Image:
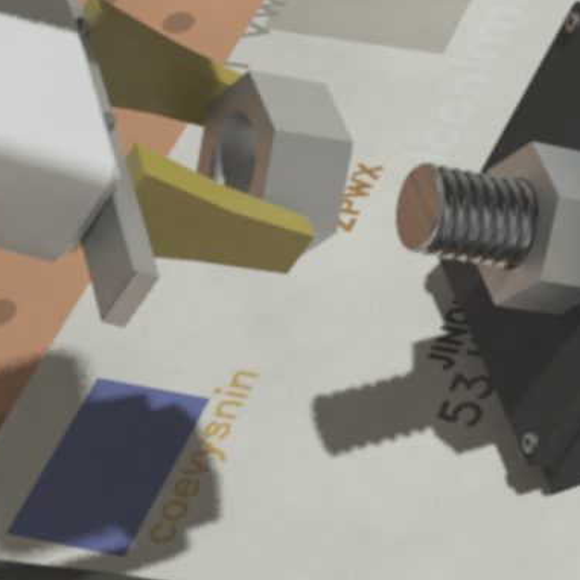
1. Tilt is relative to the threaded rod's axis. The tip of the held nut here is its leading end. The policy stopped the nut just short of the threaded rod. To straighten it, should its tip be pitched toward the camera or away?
Its tip should be pitched toward the camera.
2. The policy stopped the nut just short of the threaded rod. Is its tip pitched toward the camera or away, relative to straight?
Its tip is pitched away from the camera.
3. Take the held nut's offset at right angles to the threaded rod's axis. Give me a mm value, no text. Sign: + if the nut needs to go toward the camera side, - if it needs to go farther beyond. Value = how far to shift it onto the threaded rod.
-3.4
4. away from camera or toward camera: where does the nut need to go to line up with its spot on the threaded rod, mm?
away from camera, 3.4 mm
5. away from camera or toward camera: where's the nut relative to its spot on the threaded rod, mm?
toward camera, 3.4 mm
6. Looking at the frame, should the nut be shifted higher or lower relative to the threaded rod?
Lower
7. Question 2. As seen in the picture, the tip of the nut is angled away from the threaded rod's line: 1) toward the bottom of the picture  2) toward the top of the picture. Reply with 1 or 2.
2
